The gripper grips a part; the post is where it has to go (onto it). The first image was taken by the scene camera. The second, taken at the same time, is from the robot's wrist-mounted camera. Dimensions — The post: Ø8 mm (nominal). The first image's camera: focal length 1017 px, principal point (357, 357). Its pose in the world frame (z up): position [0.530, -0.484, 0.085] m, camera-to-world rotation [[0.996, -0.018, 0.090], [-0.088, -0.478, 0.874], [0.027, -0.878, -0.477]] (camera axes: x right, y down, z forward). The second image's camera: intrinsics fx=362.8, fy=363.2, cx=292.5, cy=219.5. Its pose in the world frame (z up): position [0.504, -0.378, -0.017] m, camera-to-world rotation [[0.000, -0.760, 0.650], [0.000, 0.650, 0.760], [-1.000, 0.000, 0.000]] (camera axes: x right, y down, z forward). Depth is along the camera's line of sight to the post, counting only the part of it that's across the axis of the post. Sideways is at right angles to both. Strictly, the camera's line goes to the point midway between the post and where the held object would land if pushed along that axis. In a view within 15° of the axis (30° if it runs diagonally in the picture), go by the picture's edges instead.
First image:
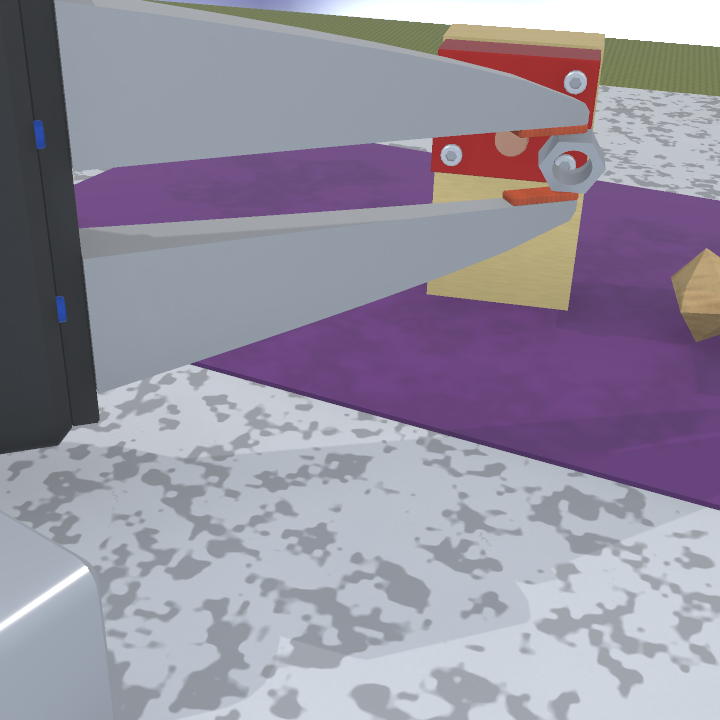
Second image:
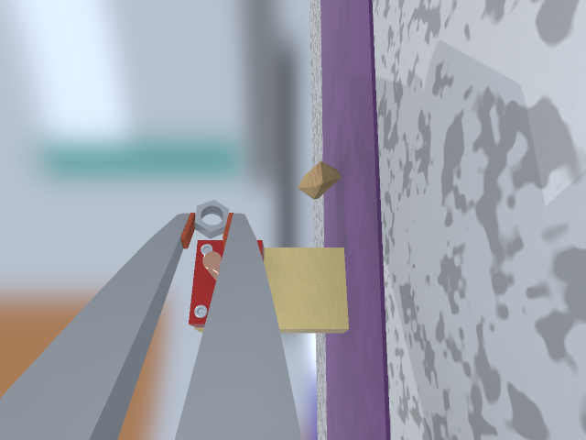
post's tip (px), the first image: (510, 141)
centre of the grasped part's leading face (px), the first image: (571, 152)
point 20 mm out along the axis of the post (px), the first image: (503, 166)
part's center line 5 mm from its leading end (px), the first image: (571, 163)
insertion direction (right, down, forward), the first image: [0.21, -0.46, 0.86]
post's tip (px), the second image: (211, 260)
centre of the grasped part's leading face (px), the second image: (211, 223)
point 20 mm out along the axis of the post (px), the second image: (200, 244)
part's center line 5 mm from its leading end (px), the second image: (212, 217)
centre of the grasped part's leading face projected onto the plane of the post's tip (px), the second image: (214, 228)
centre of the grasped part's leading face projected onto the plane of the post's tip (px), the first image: (571, 145)
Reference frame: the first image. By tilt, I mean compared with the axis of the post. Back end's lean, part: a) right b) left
a
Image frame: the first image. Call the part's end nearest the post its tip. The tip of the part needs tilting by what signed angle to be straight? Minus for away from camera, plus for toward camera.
-12.4°
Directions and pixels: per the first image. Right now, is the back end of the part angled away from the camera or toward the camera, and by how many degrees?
Away from the camera, 12.4 degrees
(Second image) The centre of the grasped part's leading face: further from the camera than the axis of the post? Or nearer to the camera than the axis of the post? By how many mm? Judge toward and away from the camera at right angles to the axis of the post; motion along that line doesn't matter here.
further, 11.8 mm
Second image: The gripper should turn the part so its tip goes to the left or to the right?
So the tip goes to the right.
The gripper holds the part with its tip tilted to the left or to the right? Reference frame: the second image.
The tip is tilted to the left.
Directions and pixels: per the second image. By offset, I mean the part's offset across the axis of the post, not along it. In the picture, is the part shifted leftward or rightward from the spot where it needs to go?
It's shifted rightward.
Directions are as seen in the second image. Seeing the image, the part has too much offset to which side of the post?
The right
